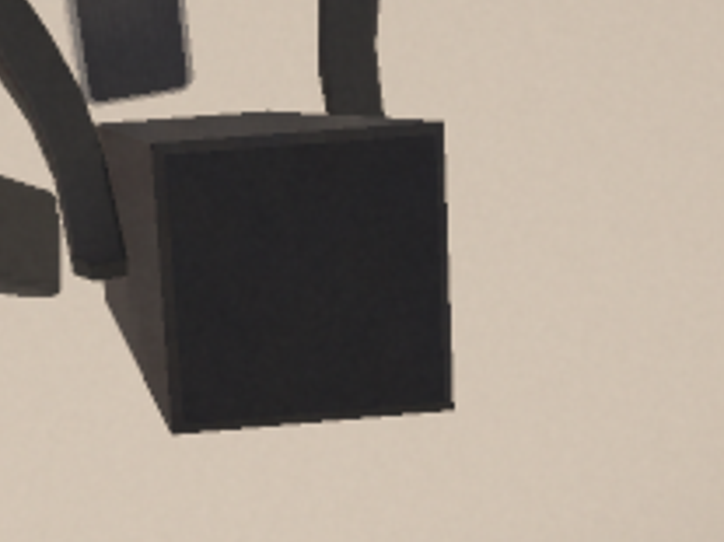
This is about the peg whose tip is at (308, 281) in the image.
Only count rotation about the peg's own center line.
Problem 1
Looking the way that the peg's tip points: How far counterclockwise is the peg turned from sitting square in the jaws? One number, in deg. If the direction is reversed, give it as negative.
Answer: 5
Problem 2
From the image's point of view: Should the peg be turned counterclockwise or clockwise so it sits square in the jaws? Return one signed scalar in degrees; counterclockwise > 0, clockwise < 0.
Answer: 5
